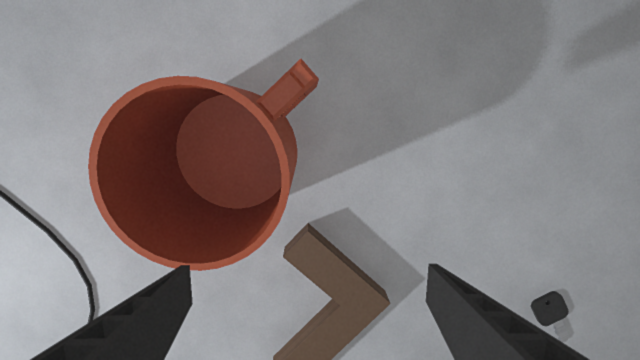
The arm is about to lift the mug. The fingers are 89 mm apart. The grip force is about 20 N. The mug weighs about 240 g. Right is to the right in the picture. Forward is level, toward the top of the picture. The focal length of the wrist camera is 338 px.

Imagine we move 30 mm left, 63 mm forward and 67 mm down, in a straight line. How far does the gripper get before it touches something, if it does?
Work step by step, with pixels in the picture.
Path of the gripper's tip: (310, 283) to (253, 112)
Height above the table: 119 mm to 52 mm
After 82 mm, a finger hits the mug at (120, 110).
Answer: About 82 mm

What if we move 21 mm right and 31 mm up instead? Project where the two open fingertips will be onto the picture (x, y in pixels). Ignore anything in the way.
(227, 338) and (532, 335)

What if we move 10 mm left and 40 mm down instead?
(198, 243) and (379, 242)

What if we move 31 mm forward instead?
(184, 204) and (432, 204)

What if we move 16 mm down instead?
(204, 265) and (414, 263)
